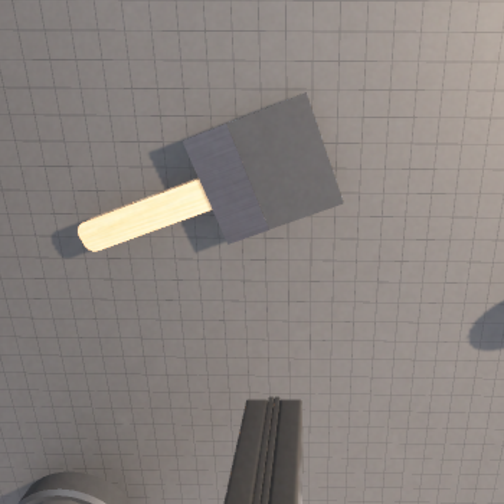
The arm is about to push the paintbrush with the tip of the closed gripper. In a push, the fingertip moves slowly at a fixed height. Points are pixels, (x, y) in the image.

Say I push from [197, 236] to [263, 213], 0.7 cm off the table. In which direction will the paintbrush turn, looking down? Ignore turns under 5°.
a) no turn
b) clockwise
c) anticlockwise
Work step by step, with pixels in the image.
In the image, it goes mostly right.
The center of mass is at [226, 185].
The push's line passes below the center of mass.
Pushing right, below the center of mass, turns it counterclockwise.
Answer: c
